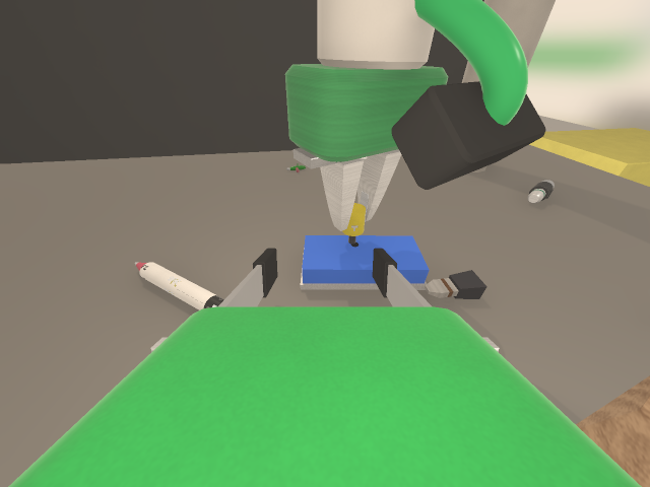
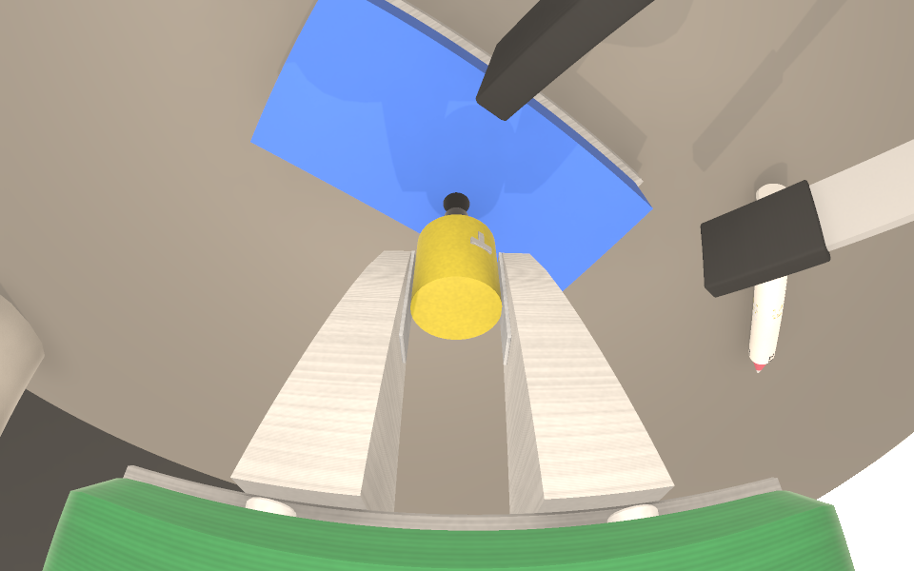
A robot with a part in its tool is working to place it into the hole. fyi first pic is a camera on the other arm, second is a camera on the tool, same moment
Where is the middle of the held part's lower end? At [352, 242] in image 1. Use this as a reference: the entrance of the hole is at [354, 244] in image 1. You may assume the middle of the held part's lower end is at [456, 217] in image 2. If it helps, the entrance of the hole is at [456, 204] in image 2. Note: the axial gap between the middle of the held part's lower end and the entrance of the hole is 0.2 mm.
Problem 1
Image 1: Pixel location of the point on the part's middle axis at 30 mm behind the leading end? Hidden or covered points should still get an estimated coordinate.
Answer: [353, 212]
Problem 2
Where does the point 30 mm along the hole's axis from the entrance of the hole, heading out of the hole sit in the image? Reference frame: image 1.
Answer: [358, 214]
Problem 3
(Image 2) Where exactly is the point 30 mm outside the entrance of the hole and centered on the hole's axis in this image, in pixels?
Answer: [455, 280]
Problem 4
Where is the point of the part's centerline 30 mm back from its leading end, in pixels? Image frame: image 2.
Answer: [456, 298]
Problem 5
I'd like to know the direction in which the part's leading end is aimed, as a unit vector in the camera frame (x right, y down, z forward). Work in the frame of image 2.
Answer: [0.00, -0.69, 0.73]
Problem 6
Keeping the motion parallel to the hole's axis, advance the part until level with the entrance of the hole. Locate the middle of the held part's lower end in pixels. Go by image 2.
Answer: [456, 216]
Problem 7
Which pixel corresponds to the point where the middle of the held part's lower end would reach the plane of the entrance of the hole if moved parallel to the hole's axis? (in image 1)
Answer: [352, 242]
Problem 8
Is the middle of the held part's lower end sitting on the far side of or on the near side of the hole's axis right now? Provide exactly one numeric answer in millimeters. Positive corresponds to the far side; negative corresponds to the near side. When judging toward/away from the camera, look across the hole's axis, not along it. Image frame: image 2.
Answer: 4
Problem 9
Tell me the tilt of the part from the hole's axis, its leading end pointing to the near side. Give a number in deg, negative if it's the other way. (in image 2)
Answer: 2
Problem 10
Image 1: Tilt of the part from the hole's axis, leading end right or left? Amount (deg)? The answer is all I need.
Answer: Right, 2°
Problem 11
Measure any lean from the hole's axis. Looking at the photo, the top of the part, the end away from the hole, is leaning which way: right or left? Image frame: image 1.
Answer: left
